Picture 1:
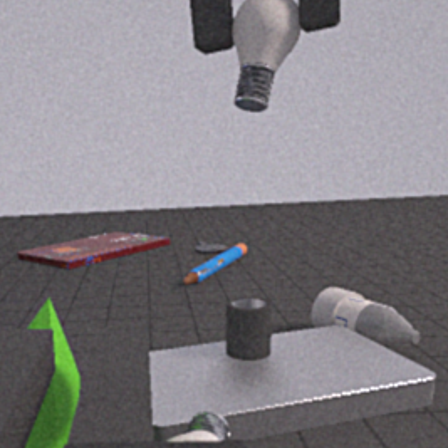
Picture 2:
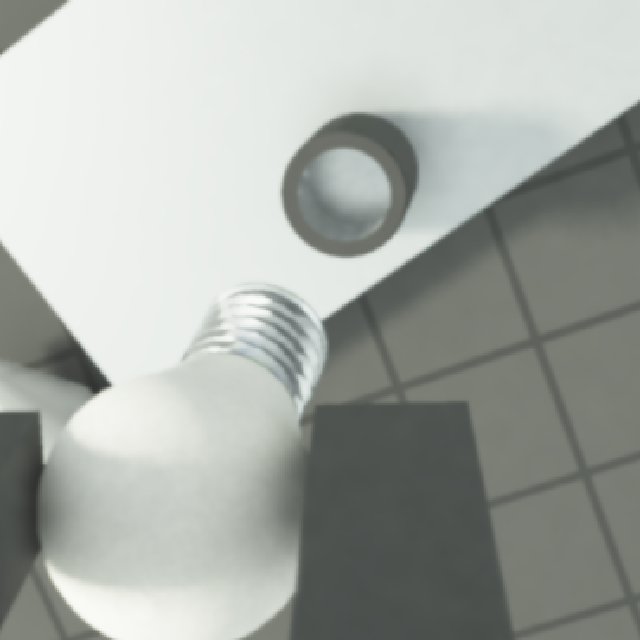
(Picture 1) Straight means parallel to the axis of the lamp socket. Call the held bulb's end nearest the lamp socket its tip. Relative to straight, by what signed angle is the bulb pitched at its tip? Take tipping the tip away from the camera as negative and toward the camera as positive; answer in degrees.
+18°

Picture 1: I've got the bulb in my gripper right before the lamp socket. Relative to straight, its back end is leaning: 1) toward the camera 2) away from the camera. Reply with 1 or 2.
2

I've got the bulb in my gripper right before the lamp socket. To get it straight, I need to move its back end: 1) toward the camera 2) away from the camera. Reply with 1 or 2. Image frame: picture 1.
1

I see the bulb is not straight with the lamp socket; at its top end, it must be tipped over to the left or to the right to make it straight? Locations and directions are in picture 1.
It must be tipped to the left.

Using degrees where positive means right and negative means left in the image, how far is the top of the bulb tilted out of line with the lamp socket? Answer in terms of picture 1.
11°

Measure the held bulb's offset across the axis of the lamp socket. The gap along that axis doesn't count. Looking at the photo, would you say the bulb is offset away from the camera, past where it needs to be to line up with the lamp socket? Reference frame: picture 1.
Yes

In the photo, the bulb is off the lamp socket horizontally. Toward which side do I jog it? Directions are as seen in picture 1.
The right side
